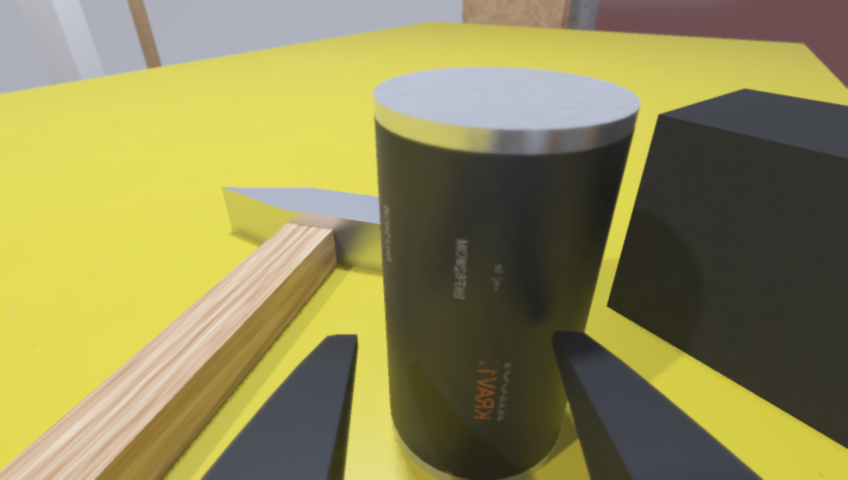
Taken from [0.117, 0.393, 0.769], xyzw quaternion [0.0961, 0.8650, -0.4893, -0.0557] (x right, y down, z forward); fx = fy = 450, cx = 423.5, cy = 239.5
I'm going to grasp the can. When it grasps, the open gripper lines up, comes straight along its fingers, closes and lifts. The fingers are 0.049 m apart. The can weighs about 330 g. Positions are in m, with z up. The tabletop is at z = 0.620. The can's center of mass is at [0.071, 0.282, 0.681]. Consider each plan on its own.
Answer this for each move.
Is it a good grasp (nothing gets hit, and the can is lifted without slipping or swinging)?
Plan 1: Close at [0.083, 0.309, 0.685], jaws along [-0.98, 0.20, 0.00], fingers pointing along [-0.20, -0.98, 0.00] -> No.
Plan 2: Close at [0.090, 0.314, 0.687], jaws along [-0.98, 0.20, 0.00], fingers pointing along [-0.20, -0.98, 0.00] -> No.
